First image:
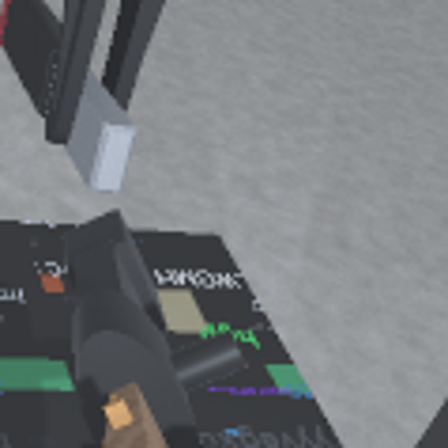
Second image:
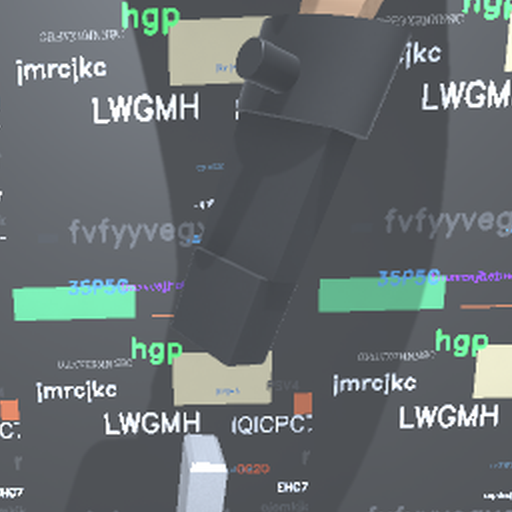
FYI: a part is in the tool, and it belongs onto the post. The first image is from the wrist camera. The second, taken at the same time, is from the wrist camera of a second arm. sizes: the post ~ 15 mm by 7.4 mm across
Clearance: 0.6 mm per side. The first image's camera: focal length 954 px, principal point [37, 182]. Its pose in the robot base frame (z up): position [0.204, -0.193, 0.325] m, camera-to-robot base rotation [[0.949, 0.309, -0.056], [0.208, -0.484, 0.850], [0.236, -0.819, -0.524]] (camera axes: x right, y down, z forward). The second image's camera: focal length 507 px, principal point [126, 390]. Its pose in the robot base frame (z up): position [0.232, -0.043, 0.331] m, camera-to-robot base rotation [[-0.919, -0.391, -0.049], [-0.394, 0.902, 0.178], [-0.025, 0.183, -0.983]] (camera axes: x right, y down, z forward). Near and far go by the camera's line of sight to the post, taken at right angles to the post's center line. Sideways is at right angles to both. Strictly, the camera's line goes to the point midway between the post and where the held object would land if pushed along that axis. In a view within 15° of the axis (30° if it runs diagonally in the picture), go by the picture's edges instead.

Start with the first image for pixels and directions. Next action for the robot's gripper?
Swing the part's tail end 5° right and 12° away from the camera, pivoting on its leading end. Turn it 36° clockwise, as seen from its tail end. Shift the part 10.9 mm right and 9.2 mm toward the camera. Then slide it straight on.

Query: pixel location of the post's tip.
[114, 161]

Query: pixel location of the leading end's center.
[110, 263]

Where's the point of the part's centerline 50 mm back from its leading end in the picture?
[134, 389]

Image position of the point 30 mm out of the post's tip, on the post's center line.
[156, 225]

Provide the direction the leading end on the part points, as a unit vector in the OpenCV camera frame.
[0.01, -0.28, 0.96]

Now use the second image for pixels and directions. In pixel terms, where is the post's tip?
[204, 448]

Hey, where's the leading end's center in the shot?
[215, 345]

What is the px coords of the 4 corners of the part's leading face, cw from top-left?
[168, 326], [206, 326], [265, 364], [227, 367]

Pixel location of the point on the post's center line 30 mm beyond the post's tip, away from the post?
[220, 305]

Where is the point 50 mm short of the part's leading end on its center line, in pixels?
[307, 90]

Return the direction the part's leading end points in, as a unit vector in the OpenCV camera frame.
[-0.24, 0.86, 0.45]

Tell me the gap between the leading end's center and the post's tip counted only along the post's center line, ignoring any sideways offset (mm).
18.3 mm

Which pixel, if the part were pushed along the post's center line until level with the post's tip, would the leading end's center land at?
[207, 420]

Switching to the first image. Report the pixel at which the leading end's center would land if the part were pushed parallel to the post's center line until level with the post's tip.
[88, 222]

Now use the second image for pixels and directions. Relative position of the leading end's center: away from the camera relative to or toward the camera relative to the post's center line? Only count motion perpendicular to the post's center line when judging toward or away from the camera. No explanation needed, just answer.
Away
